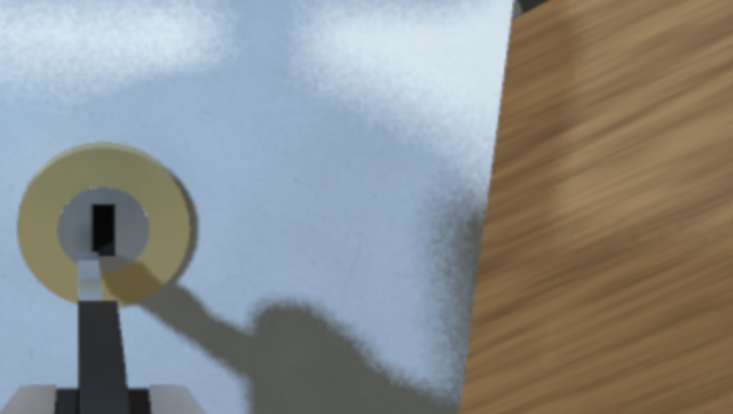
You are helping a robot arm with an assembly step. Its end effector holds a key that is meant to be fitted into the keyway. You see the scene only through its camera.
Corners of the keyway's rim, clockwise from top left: [91, 204], [115, 204], [115, 255], [91, 255]
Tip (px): [87, 259]
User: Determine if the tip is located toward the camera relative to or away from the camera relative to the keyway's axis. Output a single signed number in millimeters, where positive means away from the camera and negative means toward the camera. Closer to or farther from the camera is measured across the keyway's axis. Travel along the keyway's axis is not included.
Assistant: +2.7
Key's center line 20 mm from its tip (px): [91, 329]
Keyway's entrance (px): [103, 230]
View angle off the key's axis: 25°
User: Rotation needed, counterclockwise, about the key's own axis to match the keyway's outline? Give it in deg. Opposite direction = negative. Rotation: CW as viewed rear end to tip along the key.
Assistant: 0
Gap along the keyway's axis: 4.3 mm
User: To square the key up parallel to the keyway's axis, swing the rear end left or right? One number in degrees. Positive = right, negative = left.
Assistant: -2
